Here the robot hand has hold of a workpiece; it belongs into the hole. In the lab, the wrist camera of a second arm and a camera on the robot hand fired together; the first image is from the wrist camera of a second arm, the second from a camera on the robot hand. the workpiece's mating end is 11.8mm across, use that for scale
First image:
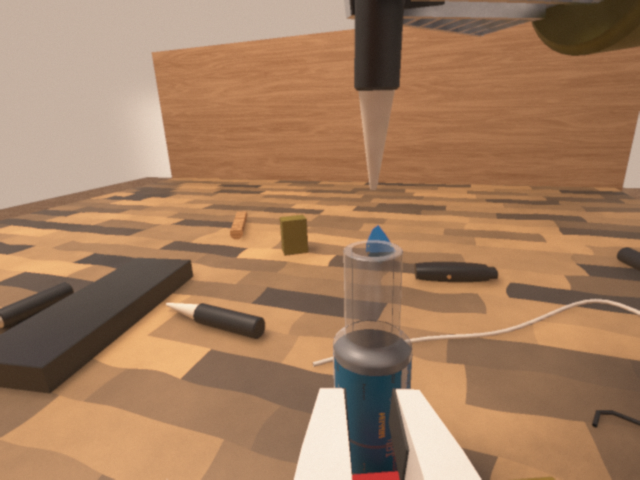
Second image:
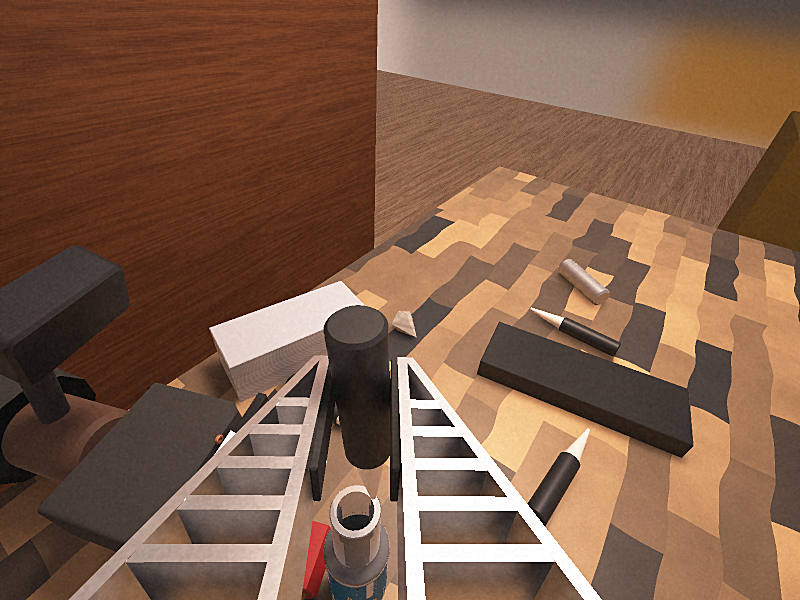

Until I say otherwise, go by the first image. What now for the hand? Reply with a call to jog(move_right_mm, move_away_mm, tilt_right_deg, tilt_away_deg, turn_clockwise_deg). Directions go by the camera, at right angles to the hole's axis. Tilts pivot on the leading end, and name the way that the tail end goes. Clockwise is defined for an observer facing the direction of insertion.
jog(0.0, -7.8, -1, 3, 0)
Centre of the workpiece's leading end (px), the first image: (373, 189)
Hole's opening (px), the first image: (372, 249)
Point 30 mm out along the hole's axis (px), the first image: (373, 164)
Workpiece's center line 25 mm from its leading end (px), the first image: (375, 116)
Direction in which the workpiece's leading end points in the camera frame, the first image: [0.02, 0.93, 0.37]
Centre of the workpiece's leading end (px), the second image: (373, 496)
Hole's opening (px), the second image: (355, 510)
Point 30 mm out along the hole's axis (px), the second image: (354, 474)
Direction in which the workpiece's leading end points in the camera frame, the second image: [0.00, 0.77, 0.64]
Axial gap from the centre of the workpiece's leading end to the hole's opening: 20 mm
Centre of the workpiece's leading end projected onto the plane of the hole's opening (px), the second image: (372, 519)
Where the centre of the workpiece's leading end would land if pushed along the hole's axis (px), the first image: (372, 242)
